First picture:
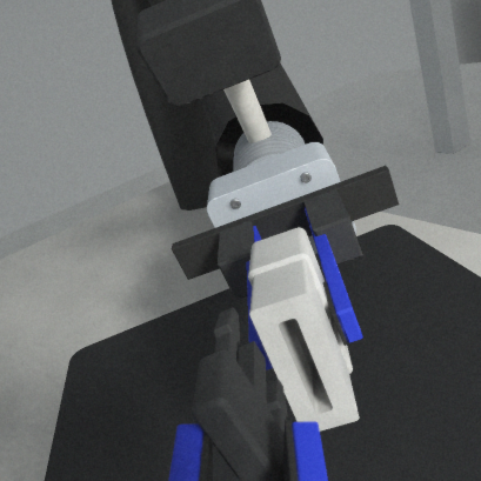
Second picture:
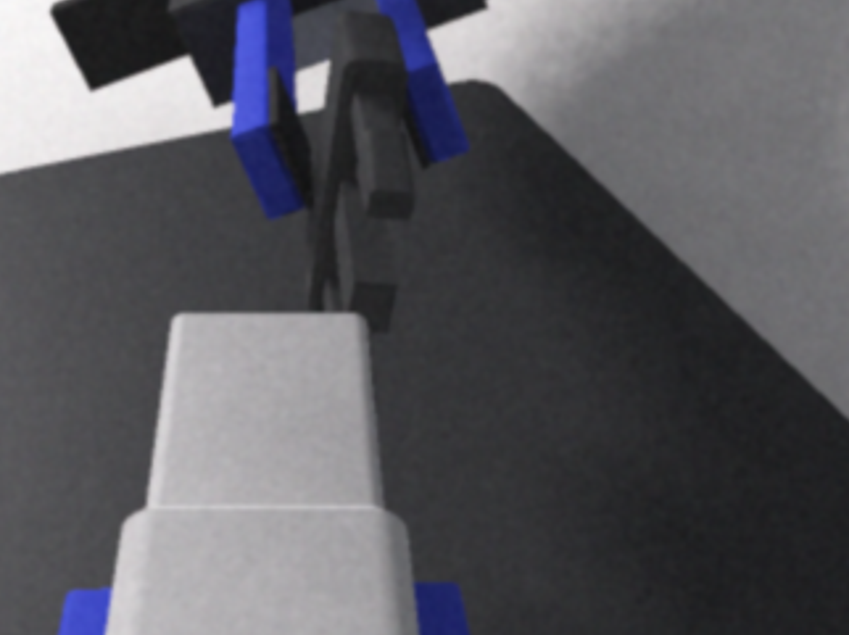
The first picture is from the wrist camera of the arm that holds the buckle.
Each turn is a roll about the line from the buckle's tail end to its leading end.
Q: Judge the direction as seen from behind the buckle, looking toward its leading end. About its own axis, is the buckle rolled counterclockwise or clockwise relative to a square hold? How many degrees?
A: Counterclockwise, 28°

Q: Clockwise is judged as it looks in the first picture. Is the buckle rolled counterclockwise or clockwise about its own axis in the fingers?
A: Counterclockwise

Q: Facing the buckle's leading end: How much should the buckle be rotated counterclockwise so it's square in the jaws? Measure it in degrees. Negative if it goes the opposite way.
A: +28

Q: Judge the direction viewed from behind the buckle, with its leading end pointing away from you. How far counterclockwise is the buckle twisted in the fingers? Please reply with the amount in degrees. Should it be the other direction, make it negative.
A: +28
